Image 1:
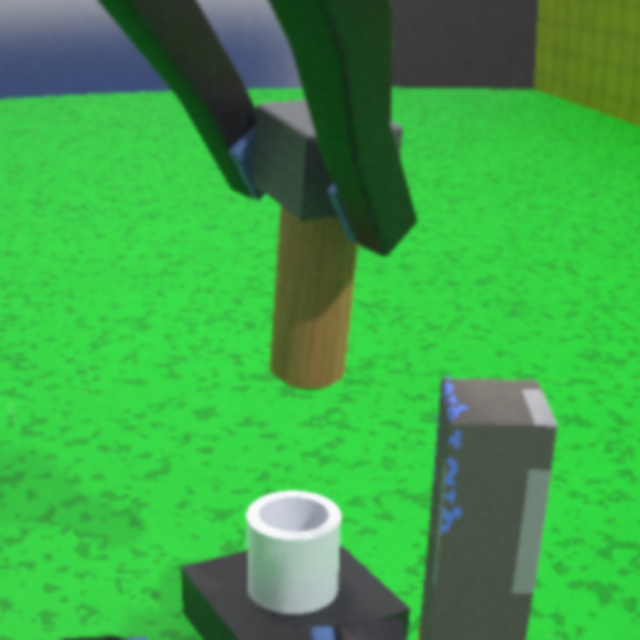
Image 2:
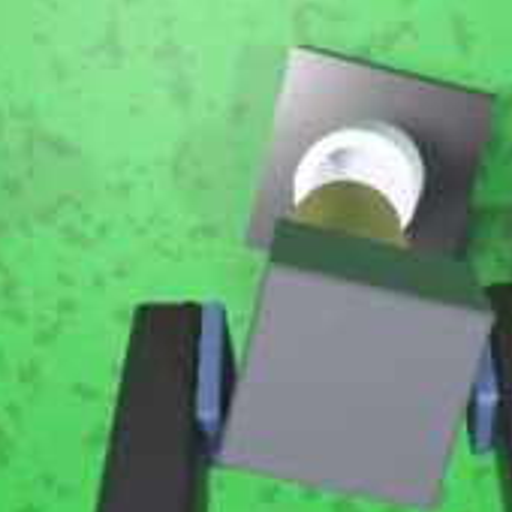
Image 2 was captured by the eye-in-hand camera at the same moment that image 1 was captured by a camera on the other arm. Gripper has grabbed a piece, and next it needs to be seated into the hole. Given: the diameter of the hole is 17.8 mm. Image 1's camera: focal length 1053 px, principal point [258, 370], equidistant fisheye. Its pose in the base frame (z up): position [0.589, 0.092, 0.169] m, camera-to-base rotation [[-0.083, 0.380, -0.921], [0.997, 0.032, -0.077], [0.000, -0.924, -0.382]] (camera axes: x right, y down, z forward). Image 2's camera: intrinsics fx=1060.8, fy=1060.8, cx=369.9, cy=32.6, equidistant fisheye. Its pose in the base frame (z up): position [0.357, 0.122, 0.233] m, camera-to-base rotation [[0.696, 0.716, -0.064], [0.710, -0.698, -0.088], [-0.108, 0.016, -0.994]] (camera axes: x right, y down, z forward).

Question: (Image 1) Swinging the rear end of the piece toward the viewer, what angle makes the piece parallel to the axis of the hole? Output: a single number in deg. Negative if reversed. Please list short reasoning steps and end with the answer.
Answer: Tip at [306, 375]
30 mm back along its center line: [316, 256]
If it were straight, that would be at [308, 249]
The difference has a component of 5.3 px toward the viewer
At about 1.26 px/mm, that's 5.3 / 1.26 = 4.2 mm
Its rear end leans asin(4.2 / 30) = 8° that way, so its tip points away from the viewer
Answer: -8
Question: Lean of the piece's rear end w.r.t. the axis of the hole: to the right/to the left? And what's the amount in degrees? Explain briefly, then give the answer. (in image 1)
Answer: Tip at [306, 375]
30 mm back along its center line: [316, 256]
If it were straight, that would be at [308, 249]
The difference has a component of 8.2 px to the right
At about 4.59 px/mm, that's 8.2 / 4.59 = 1.8 mm
Its rear end leans asin(1.8 / 30) = 3° that way, so its tip points to the left
Answer: 3 degrees right
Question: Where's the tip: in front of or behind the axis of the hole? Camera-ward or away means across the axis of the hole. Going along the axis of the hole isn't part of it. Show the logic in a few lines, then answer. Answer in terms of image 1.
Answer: Tip at [306, 375], hole at [293, 513]
Gap along the axis ≈ 38.1 mm
Pushed straight in, it lands at [303, 518]
Its miss has a component of 4.7 px toward the viewer
Scale that way ≈ 2.05 px/mm
Offset = 4.7 / 2.05 = 2.3 mm
Answer: in front
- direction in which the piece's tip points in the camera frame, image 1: [-0.05, 0.86, 0.51]
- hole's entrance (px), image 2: [354, 192]
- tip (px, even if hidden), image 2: [345, 232]
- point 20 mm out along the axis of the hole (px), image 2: [340, 211]
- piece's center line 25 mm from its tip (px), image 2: [347, 281]
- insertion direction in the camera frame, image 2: [0.11, -0.02, 0.99]
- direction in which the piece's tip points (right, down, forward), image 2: [-0.04, -0.07, 1.00]
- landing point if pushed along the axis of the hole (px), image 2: [371, 191]
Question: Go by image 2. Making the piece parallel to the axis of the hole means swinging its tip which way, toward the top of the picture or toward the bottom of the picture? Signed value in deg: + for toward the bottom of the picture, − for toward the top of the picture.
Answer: +3
